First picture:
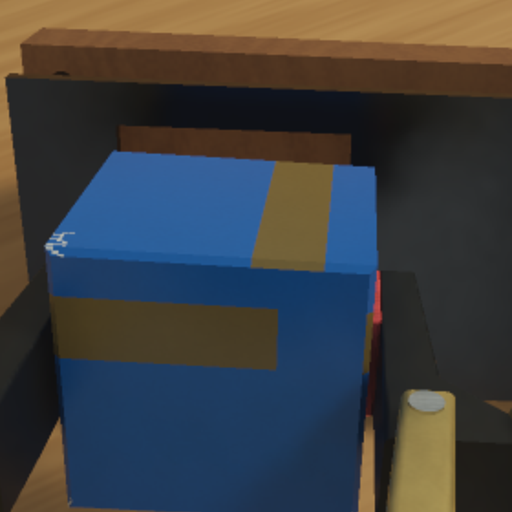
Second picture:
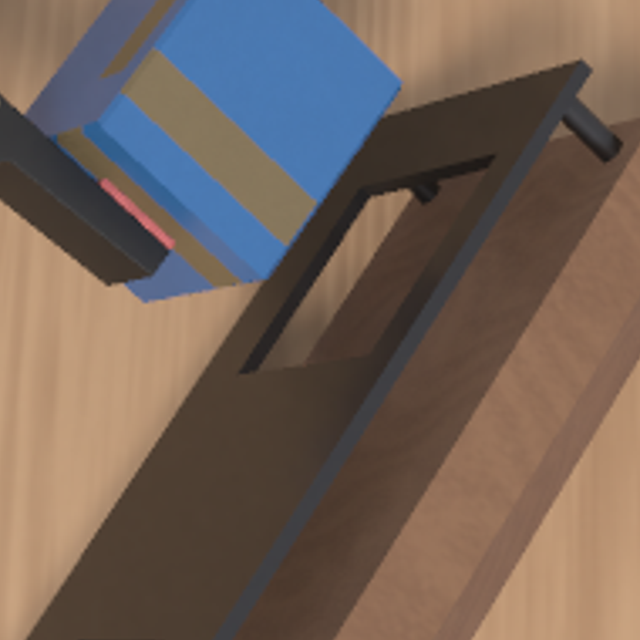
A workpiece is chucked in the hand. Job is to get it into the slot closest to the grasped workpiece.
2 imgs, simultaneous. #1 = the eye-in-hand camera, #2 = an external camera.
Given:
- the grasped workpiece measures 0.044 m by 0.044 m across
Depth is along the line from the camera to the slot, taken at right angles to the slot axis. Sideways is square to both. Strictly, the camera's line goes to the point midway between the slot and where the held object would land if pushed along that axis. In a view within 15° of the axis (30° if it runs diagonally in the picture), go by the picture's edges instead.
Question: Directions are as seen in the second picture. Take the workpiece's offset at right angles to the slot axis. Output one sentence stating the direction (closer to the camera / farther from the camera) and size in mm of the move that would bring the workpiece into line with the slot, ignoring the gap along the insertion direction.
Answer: Move it 4.7 mm farther from the camera.

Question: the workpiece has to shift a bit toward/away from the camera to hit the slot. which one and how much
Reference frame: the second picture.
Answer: away, 4.7 mm

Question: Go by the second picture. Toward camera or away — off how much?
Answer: 4.7 mm toward the camera.

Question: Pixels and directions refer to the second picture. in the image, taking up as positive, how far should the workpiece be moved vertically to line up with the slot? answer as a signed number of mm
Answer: +2.1 mm

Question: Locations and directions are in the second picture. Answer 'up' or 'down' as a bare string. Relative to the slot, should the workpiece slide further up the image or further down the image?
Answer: up

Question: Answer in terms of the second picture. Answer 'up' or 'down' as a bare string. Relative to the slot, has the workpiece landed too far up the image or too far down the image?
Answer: down
